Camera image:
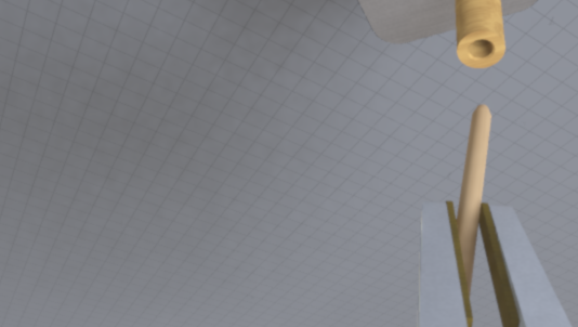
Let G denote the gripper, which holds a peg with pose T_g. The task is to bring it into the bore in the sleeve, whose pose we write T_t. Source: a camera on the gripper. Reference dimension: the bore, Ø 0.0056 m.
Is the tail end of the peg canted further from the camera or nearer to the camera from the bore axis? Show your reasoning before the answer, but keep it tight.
If it were straight, the peg would be seen about 47° from end-on
It's seen about 38° from end-on
Its tail end leans 47 - 38 = 9° nearer to the camera, so its tip points further from the camera
Answer: nearer

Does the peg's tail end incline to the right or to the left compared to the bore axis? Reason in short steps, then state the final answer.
Tip at (482, 109)
30 mm back along its center line: (471, 191)
If it were straight, that would be at (488, 205)
The difference has a component of 16.1 px to the left
At about 4.4 px/mm, that's 16.1 / 4.4 = 3.7 mm
Its tail end leans asin(3.7 / 30) = 7° that way, so its tip points to the right
Answer: left

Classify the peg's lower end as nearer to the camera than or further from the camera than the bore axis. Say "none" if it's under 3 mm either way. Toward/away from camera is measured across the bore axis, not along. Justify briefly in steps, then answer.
Tip at (482, 109), bore at (481, 50)
Gap along the axis ≈ 0.5 mm
Pushed straight in, it lands at (482, 107)
Its miss has a component of 57.4 px further from the camera
Scale that way ≈ 3.01 px/mm
Offset = 57.4 / 3.01 = 19.1 mm
Answer: further
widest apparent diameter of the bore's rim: 24 px
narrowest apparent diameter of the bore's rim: 18 px
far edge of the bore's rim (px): (481, 59)
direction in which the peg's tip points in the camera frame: [0.16, -0.75, 0.64]
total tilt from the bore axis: 12°
